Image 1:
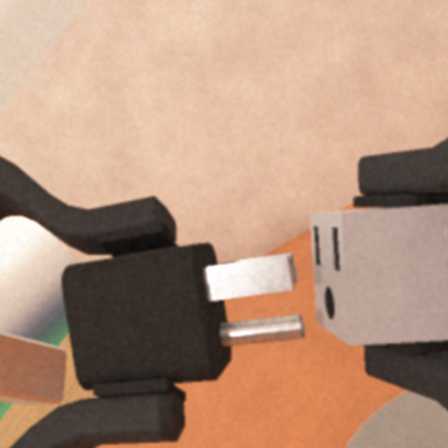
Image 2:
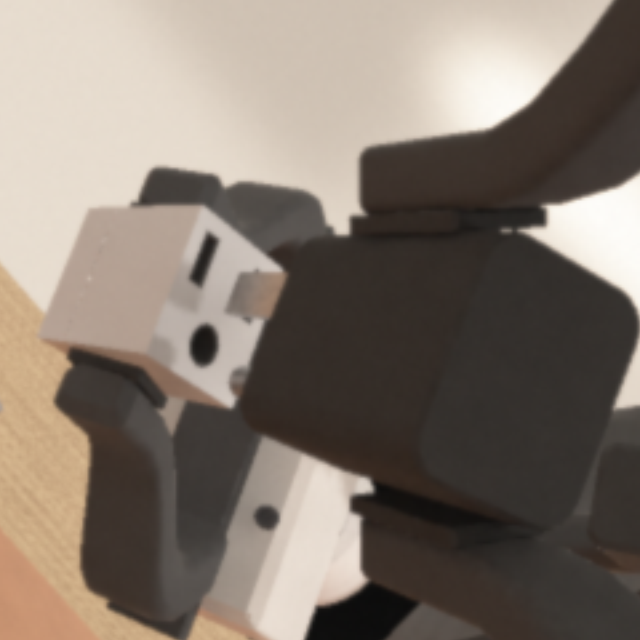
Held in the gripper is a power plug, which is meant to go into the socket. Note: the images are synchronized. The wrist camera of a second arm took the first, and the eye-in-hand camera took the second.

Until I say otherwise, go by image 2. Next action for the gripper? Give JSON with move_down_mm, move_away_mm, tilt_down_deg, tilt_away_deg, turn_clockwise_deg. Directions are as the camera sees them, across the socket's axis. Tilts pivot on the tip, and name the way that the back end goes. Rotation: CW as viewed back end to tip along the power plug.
{"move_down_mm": -4.4, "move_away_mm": -1.2, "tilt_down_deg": 0, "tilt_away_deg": 16, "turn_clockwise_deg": 3}
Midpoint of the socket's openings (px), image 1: (327, 273)
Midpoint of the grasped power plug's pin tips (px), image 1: (298, 296)
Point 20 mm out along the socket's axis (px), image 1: (224, 280)
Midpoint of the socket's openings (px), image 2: (217, 309)
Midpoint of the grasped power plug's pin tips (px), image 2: (255, 343)
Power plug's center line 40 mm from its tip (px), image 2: (497, 378)
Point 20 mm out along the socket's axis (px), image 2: (340, 320)
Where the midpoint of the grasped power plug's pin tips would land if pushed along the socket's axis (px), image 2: (219, 339)
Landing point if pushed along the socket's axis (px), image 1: (333, 293)
